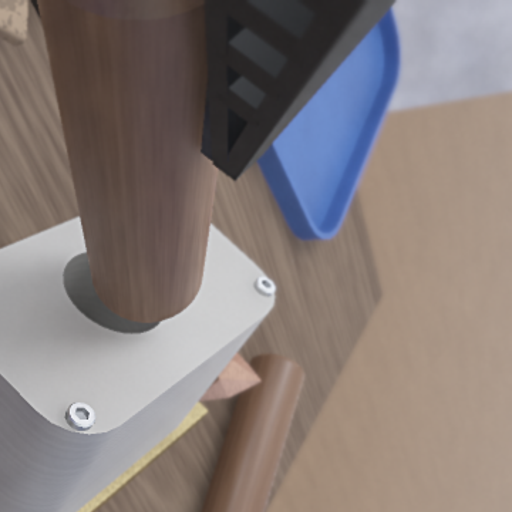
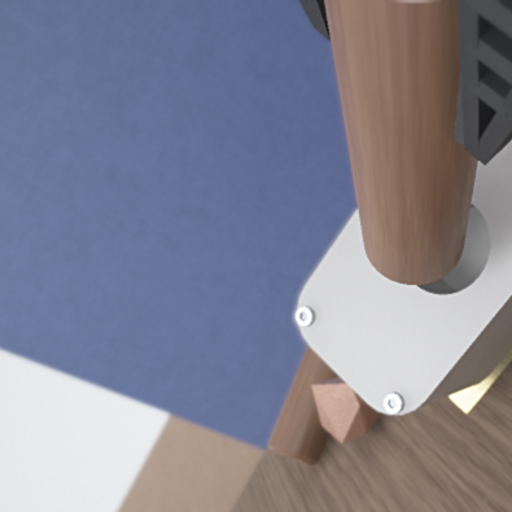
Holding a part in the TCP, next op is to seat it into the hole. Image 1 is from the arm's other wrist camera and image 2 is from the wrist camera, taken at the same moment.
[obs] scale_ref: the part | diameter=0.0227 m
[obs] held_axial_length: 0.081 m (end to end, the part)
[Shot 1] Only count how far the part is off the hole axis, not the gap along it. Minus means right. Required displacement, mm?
4 mm
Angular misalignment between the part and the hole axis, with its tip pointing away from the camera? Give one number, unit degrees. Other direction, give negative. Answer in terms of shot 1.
29.2
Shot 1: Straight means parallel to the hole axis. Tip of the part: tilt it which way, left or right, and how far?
13.8° to the left
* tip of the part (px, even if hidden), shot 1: (147, 275)
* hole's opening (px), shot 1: (115, 290)
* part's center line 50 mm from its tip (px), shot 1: (143, 115)
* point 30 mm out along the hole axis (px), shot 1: (175, 179)
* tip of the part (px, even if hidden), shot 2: (414, 242)
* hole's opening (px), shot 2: (443, 245)
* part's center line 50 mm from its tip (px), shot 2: (414, 94)
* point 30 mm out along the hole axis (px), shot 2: (386, 234)
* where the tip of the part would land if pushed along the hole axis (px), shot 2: (426, 244)
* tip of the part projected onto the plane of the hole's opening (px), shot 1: (134, 297)
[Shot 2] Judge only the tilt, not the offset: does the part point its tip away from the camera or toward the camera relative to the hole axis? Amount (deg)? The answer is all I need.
away, 19.1°
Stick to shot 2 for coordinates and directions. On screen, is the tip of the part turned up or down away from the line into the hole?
down
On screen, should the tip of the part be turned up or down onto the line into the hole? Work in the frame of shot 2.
up
